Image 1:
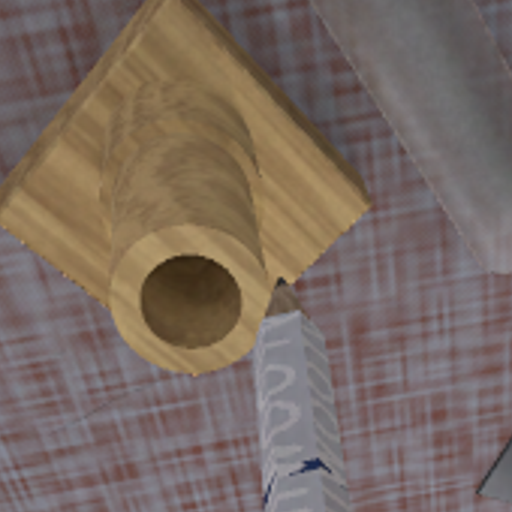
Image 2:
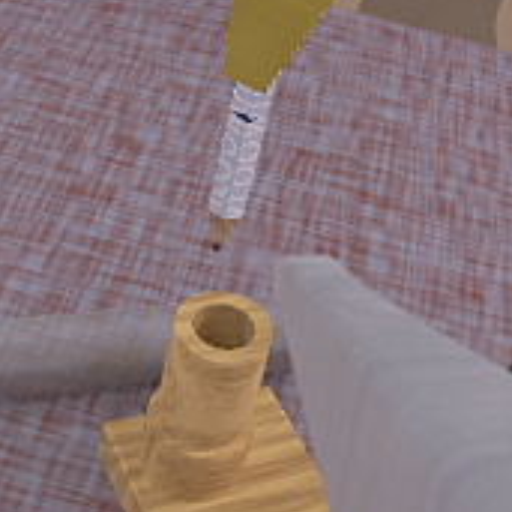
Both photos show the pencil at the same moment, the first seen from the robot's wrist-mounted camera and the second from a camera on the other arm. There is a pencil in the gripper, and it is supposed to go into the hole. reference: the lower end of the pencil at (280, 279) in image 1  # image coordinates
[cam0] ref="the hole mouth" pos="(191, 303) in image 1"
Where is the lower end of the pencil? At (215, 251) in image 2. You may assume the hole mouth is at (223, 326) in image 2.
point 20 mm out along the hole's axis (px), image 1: (197, 379)
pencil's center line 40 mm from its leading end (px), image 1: (302, 471)
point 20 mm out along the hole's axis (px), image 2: (238, 263)
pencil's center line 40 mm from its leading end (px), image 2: (246, 121)
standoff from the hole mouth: 10.1 mm
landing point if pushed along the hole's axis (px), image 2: (208, 282)
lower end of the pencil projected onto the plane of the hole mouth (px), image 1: (273, 244)

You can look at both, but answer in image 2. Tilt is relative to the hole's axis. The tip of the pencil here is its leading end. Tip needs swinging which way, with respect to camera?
Toward the camera.

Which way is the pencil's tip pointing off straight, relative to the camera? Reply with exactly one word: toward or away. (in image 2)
away

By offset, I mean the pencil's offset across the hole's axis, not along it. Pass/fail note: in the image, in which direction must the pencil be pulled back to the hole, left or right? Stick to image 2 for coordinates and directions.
Right

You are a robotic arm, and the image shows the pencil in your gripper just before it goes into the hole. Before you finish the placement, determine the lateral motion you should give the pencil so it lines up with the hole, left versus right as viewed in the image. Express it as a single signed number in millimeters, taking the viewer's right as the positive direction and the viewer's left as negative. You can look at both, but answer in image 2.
+5.8 mm

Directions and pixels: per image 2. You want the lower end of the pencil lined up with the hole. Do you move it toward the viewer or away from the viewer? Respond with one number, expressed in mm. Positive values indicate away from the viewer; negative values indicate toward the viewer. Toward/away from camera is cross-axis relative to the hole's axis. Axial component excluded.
-13.8

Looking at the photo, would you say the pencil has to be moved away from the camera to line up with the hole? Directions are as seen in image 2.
No
